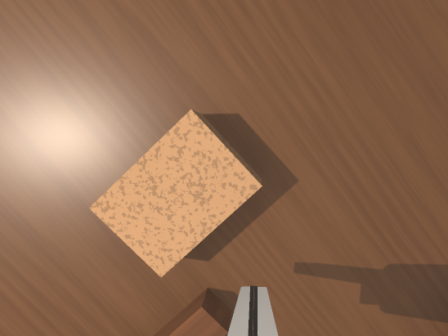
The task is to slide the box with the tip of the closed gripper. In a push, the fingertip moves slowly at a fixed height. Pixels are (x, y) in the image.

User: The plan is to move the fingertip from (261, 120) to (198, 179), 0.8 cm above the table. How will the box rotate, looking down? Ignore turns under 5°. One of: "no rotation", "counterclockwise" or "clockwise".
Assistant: no rotation
